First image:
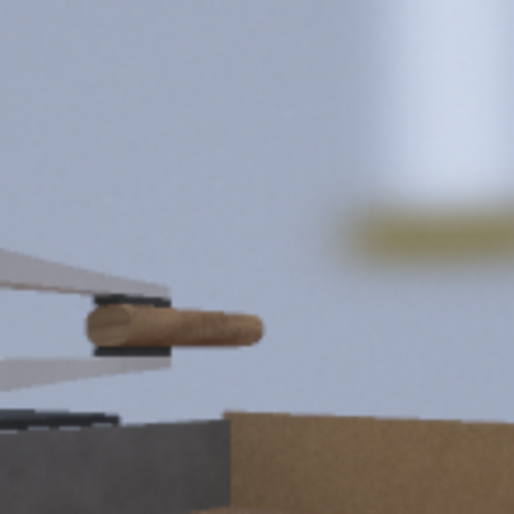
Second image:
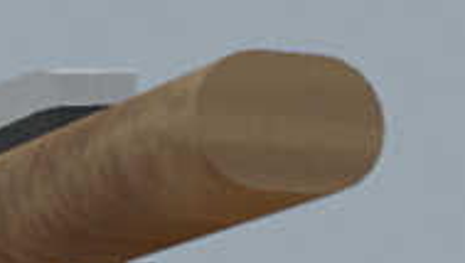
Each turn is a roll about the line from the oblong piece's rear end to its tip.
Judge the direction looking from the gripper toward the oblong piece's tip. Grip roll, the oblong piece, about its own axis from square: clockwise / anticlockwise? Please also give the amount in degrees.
5° anticlockwise
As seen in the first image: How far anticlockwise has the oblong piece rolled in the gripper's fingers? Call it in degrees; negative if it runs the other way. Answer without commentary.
+5
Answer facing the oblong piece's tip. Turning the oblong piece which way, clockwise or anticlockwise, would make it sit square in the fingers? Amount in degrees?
5° anticlockwise
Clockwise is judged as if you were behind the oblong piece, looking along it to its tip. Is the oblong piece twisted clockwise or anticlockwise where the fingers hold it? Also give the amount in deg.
5° anticlockwise
